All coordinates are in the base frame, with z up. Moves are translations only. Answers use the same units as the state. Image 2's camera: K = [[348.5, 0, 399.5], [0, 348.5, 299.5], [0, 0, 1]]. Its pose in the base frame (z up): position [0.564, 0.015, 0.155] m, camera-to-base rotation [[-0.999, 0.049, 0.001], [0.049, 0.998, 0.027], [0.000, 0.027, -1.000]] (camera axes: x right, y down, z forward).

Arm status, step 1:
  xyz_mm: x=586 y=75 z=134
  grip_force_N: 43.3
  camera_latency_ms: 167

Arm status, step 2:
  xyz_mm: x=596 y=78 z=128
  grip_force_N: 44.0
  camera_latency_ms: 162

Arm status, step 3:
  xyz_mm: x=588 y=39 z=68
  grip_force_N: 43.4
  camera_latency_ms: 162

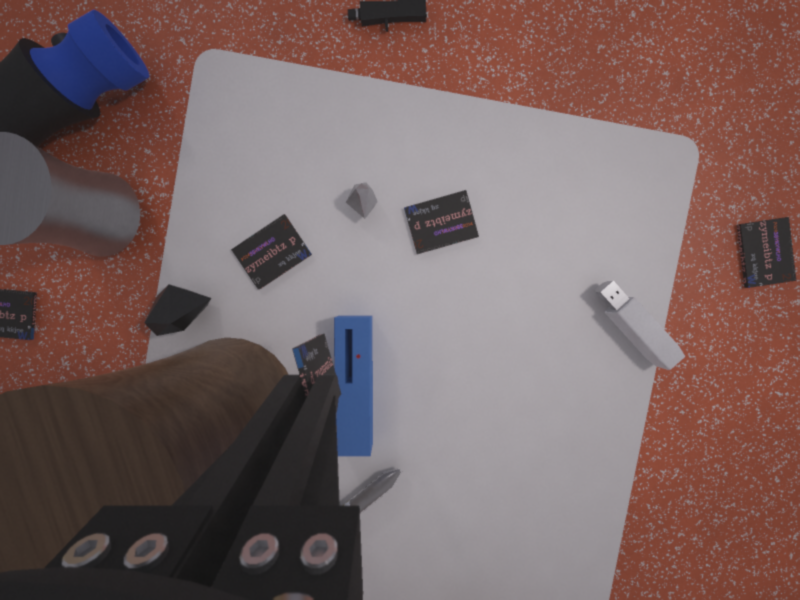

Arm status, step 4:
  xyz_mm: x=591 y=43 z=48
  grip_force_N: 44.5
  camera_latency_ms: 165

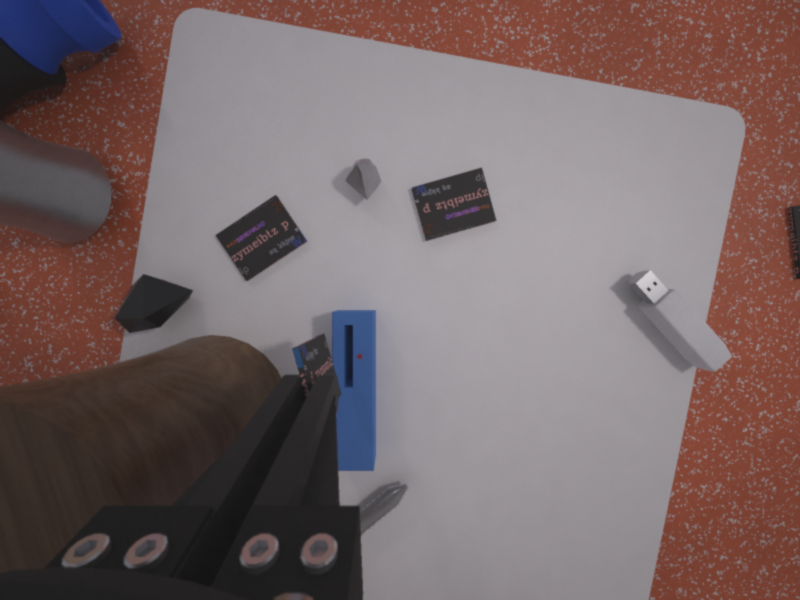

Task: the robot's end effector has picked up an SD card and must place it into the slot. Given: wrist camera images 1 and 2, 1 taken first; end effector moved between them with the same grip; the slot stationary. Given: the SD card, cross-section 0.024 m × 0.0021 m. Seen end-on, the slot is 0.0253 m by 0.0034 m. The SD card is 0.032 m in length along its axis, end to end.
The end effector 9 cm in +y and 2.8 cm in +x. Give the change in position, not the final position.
x=28 y=90 z=0
